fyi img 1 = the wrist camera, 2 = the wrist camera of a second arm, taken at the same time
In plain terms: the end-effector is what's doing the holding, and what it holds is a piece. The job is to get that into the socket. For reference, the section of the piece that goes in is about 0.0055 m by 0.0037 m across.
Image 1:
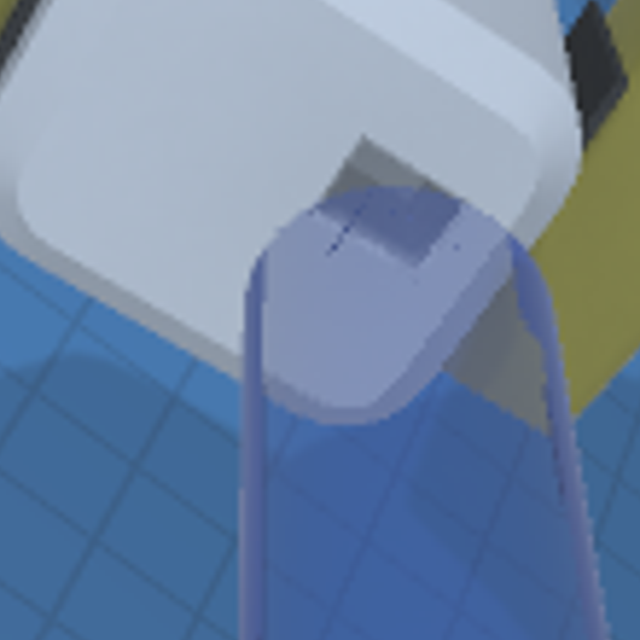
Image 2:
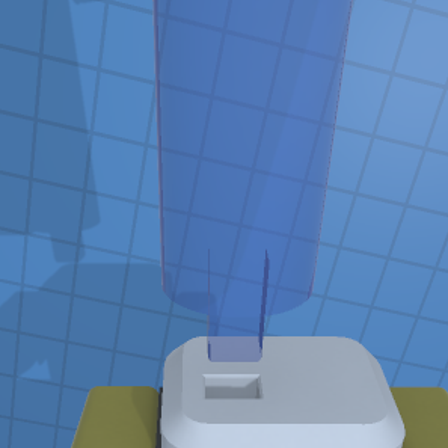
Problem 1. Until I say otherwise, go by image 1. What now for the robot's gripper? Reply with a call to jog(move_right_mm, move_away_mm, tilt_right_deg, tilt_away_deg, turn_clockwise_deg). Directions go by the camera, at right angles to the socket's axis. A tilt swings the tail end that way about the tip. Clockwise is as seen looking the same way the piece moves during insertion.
jog(0.0, 0.0, 0, 0, 0)
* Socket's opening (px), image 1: [390, 209]
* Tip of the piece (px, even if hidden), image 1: [394, 250]
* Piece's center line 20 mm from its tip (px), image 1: [410, 469]
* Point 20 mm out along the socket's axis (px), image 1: [405, 417]
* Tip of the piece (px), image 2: [233, 353]
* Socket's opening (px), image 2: [232, 386]
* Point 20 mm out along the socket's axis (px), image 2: [241, 203]
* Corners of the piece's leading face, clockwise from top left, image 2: [210, 345], [255, 345], [257, 361], [210, 361]
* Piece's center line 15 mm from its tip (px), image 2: [240, 211]
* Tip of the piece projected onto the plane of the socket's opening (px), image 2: [231, 386]
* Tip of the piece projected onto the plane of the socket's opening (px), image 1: [391, 209]
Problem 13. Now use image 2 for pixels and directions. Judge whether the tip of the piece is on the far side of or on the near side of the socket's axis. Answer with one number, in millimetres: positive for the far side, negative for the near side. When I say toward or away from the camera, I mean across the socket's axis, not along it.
0.0
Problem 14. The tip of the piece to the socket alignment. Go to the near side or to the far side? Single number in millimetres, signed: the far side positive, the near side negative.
0.0
